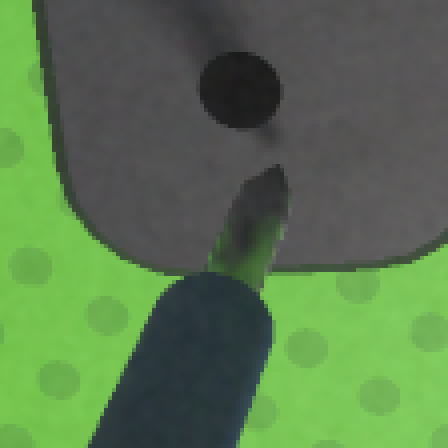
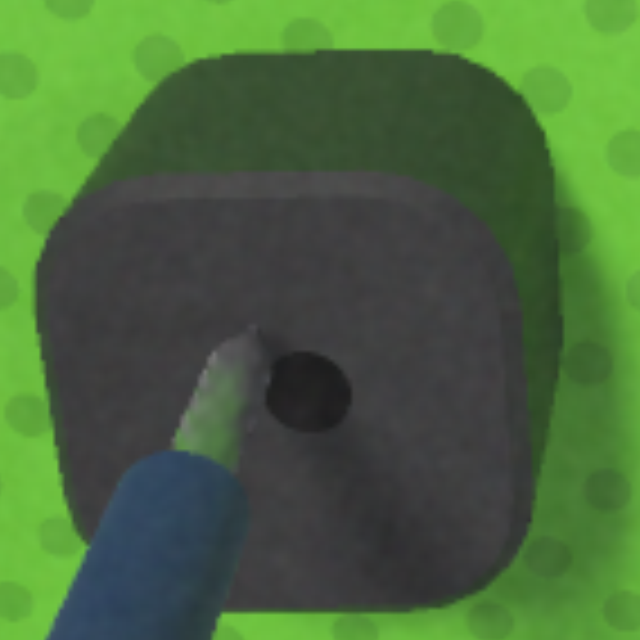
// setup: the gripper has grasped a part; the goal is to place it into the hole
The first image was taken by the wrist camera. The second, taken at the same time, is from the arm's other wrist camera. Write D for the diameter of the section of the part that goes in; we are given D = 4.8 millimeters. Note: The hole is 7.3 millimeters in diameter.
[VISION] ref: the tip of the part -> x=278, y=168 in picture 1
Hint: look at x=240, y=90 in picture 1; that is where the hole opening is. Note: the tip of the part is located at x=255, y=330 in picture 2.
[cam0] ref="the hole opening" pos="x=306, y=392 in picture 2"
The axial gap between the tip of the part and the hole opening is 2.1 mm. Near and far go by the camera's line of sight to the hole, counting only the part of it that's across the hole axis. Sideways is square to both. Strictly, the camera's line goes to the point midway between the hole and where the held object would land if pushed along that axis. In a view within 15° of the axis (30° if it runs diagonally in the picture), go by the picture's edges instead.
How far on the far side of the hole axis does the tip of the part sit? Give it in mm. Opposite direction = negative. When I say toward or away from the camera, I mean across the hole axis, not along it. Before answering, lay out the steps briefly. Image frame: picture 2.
Picture 2: tip at x=255, y=330, hole at x=306, y=392
Picture 1: tip at x=278, y=168, hole at x=240, y=90
Let g be the gap along the axis, d the offset away from picture 2's camera, and s the offset to the right in picture 2
s ≈ -5.6 mm
In picture 2 it looks -3.1 mm out along the axis: 0.49 g + 0.87 d + 0.03 s = -3.1
In picture 1 it looks 4.9 mm out along the axis: 0.36 g - 0.93 d + 0.01 s = 4.9
Solving: g = 2.1 mm, d = -4.5 mm
=> -4.5
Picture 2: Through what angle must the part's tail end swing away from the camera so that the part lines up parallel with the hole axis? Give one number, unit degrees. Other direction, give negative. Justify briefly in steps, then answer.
If it were straight, the part would be seen about 29° from end-on
It's seen about 26° from end-on
Its tail end leans 29 - 26 = 3° toward the camera, so its tip points away from the camera
=> 3
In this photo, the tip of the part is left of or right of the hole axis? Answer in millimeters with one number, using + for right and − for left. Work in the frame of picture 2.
-5.6
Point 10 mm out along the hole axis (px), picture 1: x=222, y=130
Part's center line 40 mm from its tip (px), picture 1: x=184, y=397
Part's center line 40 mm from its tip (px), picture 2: x=149, y=592
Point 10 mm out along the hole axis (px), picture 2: x=282, y=453
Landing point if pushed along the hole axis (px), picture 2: x=261, y=318
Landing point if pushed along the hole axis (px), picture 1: x=281, y=159
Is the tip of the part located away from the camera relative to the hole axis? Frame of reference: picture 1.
Yes
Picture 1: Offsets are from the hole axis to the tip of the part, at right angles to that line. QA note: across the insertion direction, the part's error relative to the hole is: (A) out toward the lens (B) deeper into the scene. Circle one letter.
B
